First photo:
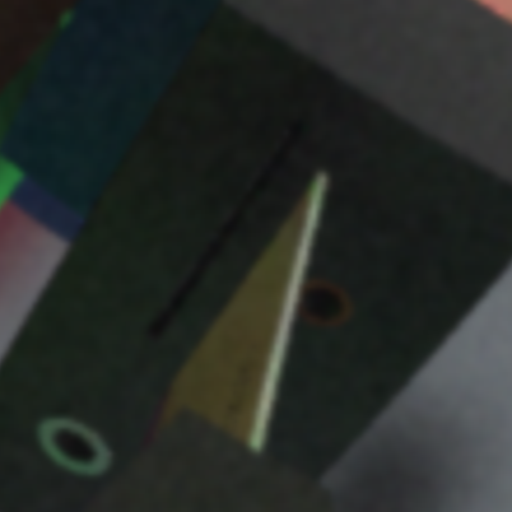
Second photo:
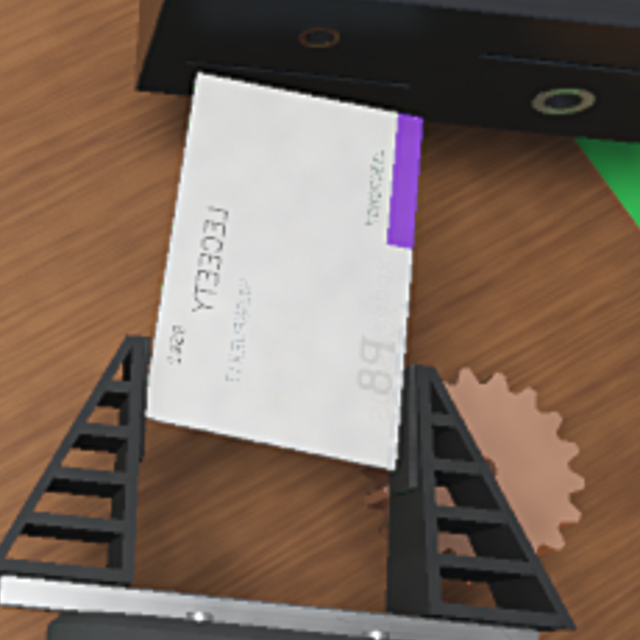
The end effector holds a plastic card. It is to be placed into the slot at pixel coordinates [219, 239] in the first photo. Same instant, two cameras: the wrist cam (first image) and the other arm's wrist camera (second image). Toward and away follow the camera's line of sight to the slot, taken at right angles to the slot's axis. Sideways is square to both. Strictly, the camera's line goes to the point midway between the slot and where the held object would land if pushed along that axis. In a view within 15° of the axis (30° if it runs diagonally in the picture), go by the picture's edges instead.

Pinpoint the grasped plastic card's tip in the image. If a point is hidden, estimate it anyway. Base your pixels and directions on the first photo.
(235, 298)
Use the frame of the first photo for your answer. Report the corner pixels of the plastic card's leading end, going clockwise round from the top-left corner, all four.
(315, 180), (321, 183), (166, 400), (161, 397)
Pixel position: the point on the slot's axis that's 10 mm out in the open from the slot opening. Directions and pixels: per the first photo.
(199, 273)
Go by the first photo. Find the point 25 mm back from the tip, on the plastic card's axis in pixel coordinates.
(204, 394)
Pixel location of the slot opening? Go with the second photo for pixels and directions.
(298, 73)
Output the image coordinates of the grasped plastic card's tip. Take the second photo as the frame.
(309, 96)
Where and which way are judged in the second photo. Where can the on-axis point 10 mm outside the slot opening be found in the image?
(298, 110)
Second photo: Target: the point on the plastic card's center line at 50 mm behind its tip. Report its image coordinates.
(286, 288)
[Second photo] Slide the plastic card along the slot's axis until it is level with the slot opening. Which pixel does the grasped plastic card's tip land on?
(310, 61)
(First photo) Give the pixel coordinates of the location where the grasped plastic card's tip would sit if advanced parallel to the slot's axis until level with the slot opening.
(252, 266)
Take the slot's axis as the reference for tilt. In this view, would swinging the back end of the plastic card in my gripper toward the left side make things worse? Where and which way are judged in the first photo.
No
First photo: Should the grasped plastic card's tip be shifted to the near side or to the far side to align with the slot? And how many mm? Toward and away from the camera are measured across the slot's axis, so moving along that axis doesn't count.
Near side, 2 mm
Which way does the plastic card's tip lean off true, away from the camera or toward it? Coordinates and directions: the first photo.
Away
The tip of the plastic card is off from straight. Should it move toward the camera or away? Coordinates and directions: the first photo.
toward
